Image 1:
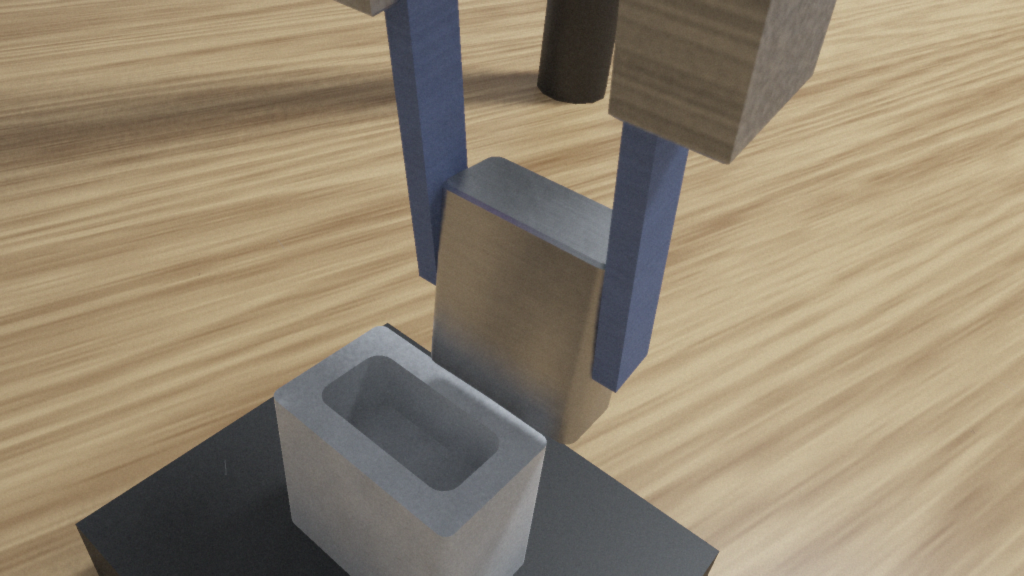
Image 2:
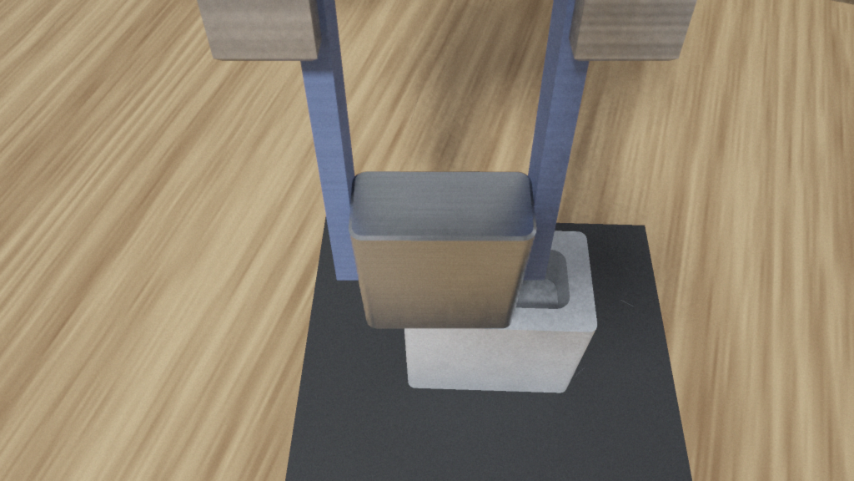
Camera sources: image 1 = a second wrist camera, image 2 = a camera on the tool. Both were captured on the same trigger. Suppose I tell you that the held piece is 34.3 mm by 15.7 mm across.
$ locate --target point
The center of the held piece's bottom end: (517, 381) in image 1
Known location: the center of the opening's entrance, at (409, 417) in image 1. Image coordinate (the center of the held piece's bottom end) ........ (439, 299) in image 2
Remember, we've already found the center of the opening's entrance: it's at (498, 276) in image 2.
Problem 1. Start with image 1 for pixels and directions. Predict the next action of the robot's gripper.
Shift the held piece 20.9 mm left. Then guide it straight in.
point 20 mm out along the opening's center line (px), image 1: (410, 346)
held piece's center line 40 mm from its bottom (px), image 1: (547, 207)
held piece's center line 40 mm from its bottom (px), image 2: (442, 203)
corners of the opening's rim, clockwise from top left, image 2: (430, 246), (565, 250), (571, 309), (428, 305)
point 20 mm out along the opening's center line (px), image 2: (506, 234)
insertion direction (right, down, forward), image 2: [0.00, 0.56, 0.83]
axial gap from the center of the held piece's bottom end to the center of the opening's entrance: 11.9 mm
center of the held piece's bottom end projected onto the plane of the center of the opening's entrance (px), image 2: (438, 321)
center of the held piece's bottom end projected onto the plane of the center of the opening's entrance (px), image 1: (512, 421)

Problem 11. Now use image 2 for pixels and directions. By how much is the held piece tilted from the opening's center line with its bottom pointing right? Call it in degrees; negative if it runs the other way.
0
